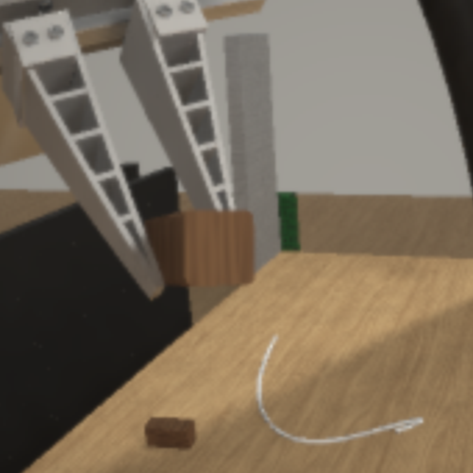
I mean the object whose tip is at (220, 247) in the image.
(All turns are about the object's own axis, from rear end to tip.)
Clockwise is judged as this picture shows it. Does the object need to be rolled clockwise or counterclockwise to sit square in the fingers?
counterclockwise

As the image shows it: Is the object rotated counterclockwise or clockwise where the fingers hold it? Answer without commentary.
clockwise

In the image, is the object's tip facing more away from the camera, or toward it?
toward

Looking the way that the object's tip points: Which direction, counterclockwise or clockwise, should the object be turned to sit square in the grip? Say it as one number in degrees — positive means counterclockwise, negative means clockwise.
-18
